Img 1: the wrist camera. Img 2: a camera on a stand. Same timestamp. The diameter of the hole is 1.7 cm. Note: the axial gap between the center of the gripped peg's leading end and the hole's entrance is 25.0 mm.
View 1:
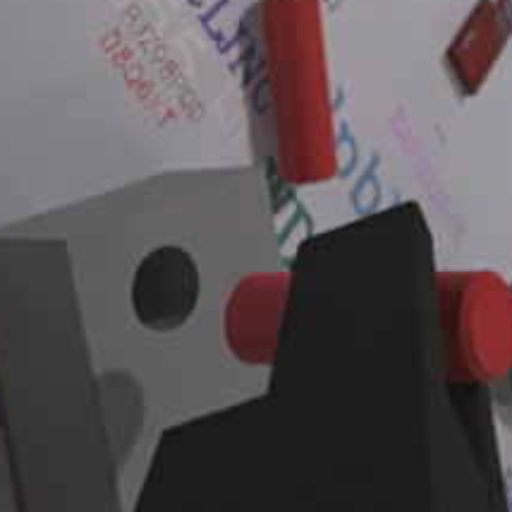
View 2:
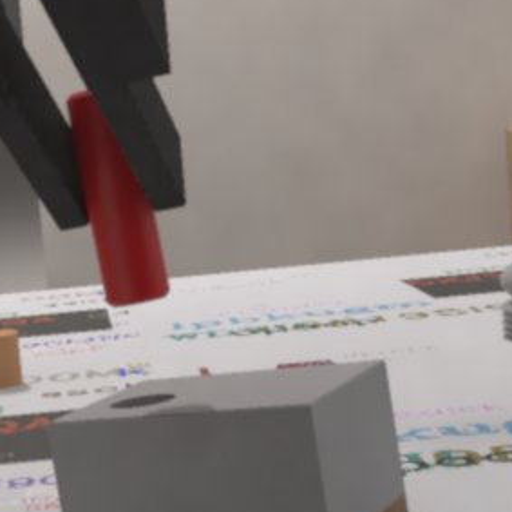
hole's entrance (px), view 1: (166, 288)
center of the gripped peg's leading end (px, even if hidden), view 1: (253, 317)
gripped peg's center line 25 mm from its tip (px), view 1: (354, 321)
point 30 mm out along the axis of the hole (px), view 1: (271, 295)
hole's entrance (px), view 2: (142, 401)
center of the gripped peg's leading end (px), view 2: (139, 301)
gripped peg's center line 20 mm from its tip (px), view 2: (123, 222)
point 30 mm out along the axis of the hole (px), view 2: (123, 283)
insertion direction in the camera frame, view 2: [0.17, 0.98, 0.08]
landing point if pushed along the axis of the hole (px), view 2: (155, 400)
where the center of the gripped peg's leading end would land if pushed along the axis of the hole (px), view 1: (167, 310)

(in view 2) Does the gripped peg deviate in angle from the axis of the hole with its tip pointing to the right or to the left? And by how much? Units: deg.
2.0 degrees right

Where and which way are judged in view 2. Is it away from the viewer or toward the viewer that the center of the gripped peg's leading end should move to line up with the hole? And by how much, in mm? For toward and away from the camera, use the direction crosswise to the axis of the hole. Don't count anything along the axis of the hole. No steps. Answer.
2.8 mm away

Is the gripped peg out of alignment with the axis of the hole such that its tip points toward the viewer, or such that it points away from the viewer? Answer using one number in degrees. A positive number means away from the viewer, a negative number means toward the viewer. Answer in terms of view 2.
-1.2
